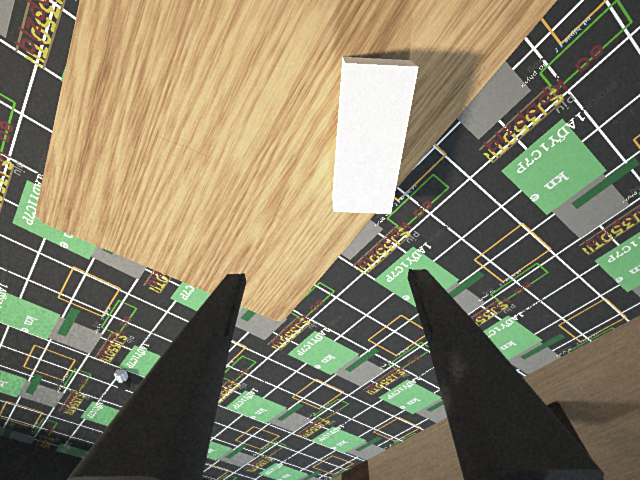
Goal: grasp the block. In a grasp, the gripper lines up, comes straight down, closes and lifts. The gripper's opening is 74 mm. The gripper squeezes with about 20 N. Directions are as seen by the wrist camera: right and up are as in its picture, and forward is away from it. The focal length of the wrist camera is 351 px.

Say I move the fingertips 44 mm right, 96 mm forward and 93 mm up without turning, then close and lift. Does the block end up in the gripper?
Yes

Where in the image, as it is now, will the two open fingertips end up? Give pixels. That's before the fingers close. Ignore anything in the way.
(333, 135) and (435, 132)

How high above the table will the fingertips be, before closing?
18 mm
